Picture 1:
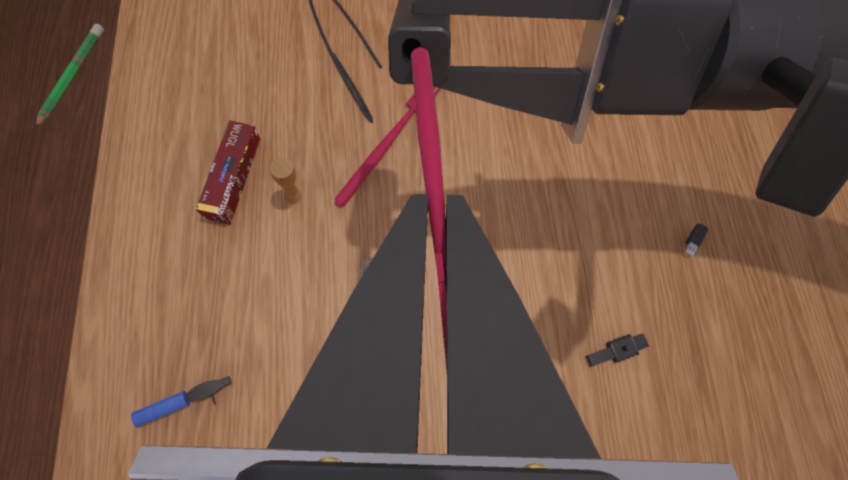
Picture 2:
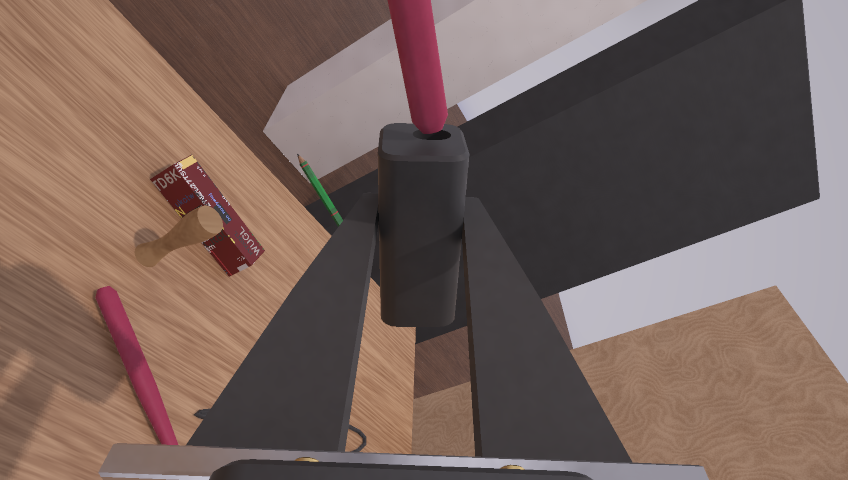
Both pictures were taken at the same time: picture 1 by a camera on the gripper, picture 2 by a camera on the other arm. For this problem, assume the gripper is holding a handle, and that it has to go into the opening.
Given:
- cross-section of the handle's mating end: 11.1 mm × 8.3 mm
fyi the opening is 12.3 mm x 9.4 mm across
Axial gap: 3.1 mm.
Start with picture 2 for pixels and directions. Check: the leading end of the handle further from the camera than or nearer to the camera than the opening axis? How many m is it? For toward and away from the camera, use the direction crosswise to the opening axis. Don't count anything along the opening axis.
0.0041 m nearer
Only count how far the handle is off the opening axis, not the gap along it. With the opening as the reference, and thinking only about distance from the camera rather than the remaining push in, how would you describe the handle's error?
Closer to the camera than the target
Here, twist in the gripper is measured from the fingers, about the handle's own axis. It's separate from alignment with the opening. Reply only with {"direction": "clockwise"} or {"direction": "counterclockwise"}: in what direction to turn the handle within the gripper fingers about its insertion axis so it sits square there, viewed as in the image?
{"direction": "clockwise"}
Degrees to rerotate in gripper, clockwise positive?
+10.0°
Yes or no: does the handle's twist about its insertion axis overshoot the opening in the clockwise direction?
No
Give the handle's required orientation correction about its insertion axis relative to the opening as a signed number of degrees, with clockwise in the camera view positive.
10.5°
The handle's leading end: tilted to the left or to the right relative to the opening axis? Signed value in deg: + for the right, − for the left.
11.6
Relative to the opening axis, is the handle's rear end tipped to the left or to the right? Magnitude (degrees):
11.6° left
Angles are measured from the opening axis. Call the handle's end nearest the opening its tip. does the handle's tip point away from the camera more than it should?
yes
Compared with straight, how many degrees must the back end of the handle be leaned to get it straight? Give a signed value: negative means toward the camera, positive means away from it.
+6.3°
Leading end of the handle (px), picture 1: (420, 54)
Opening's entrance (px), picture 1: (411, 51)
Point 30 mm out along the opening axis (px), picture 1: (408, 74)
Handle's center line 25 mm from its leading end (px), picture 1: (423, 85)
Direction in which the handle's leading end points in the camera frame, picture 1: [-0.06, -0.78, 0.62]
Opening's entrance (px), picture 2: (431, 134)
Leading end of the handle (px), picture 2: (431, 129)
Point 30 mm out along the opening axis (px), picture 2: (436, 33)
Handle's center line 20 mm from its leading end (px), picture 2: (420, 64)
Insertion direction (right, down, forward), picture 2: [-0.03, 0.84, 0.54]
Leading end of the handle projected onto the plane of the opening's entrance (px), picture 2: (431, 139)
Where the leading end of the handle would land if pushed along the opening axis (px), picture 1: (420, 52)
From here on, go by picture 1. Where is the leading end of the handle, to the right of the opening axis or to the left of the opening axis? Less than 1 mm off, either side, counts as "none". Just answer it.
Right
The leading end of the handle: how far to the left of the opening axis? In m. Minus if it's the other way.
-0.0041
